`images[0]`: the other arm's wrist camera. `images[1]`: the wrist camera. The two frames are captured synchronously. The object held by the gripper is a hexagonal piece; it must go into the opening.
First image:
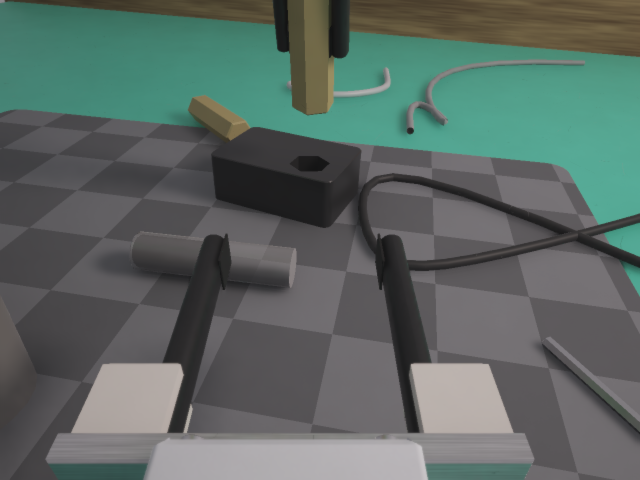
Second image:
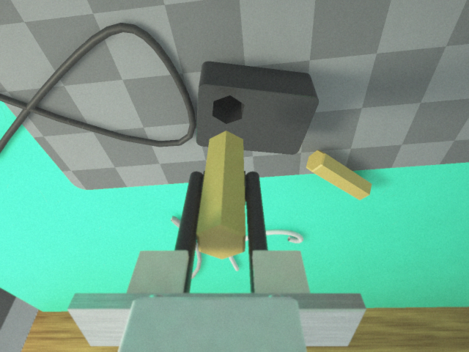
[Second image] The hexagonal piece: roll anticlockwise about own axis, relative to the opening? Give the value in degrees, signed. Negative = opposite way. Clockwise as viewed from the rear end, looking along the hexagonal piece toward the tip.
7

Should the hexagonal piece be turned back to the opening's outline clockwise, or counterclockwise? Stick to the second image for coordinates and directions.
clockwise

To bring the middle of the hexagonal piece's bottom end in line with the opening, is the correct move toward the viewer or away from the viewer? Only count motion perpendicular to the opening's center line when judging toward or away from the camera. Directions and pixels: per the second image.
Toward

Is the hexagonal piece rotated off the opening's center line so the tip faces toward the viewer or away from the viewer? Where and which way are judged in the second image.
Away

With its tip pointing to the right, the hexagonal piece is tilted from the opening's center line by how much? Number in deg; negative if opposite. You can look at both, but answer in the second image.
1
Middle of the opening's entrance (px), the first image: [309, 163]
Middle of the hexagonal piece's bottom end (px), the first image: [313, 106]
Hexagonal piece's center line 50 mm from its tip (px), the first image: [311, 12]
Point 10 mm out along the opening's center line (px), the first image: [310, 147]
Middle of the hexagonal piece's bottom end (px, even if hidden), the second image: [226, 146]
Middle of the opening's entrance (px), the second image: [228, 110]
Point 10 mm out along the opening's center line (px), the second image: [227, 119]
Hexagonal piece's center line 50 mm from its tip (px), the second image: [223, 203]
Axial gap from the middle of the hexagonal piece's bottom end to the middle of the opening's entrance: 34.0 mm
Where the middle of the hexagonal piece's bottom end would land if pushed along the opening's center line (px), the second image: [227, 112]
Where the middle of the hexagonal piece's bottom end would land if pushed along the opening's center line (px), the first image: [311, 162]

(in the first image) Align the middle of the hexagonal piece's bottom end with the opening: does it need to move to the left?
Yes

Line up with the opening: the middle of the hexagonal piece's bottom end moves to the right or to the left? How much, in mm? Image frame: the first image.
Left, 1.1 mm
